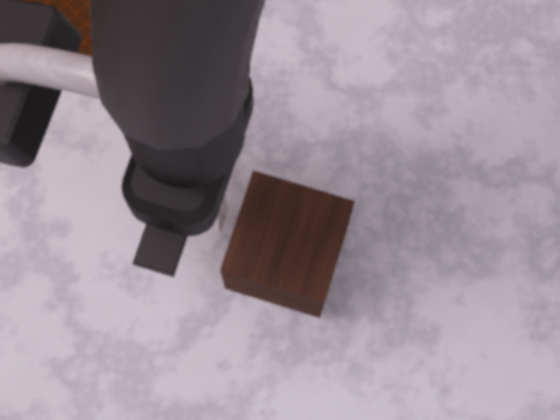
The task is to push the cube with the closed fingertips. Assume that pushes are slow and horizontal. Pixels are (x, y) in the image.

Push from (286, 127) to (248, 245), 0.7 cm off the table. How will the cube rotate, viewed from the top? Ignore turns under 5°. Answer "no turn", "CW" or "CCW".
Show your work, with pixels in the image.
In the image, it goes mostly down.
The center of mass is at (287, 246). Projected to the push's height, it's at (287, 254).
The push's line passes left of the center of mass.
Pushing down, left of the center of mass, turns it counterclockwise.
Answer: CCW
